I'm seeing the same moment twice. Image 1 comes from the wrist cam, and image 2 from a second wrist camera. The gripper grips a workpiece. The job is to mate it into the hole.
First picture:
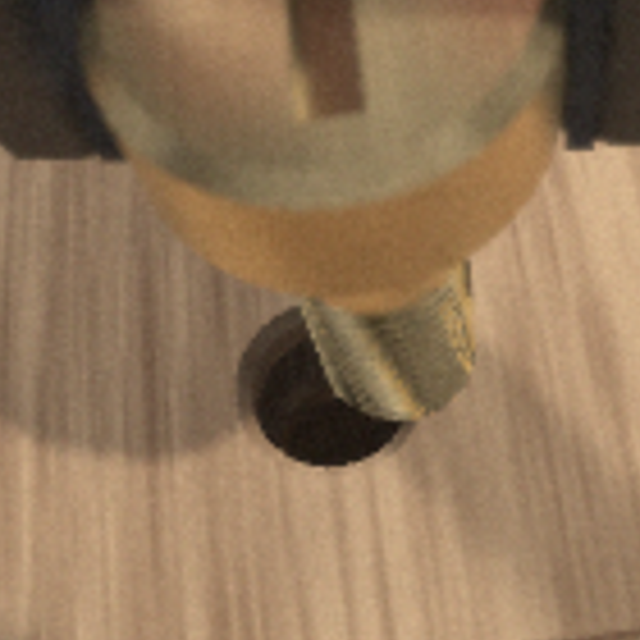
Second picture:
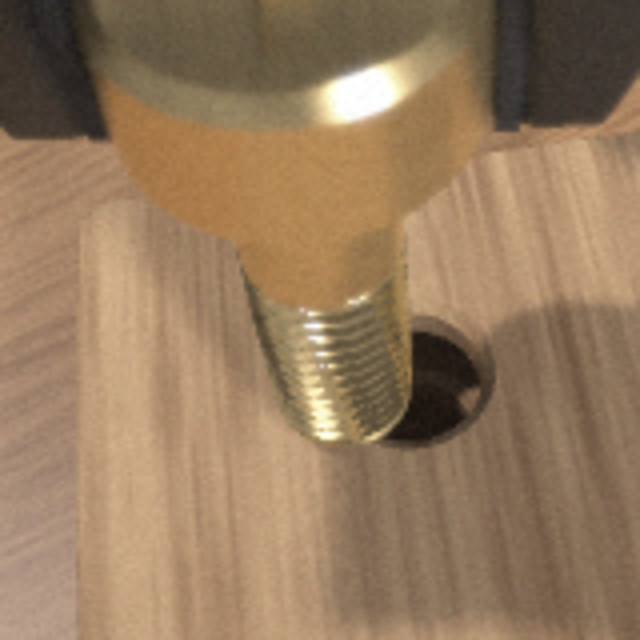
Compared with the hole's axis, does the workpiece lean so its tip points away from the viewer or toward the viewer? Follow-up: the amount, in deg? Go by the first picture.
Away, 2 deg
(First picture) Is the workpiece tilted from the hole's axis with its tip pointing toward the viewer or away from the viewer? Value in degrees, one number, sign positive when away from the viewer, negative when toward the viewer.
+2
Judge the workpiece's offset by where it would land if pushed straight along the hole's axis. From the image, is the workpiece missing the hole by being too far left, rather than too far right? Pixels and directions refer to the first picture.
No
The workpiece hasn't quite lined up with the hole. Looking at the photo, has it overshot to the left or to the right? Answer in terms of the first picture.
It has overshot to the right.
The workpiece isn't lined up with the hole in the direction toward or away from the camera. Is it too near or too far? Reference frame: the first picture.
Too far
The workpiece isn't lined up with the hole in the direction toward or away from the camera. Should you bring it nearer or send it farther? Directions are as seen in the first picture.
Nearer
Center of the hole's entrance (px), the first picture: [329, 385]
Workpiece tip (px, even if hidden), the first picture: [400, 352]
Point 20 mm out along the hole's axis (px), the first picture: [302, 308]
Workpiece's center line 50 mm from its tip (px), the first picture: [344, 104]
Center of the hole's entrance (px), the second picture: [409, 370]
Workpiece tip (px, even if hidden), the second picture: [343, 389]
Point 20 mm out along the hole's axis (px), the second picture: [403, 284]
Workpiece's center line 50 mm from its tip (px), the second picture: [300, 99]
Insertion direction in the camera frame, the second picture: [0.04, 0.68, 0.74]
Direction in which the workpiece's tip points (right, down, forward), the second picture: [0.03, 0.70, 0.71]
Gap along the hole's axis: 0.15 cm
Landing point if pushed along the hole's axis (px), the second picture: [344, 394]
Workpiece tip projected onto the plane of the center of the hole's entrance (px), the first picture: [401, 357]
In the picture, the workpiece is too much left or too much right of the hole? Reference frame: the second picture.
Too much left
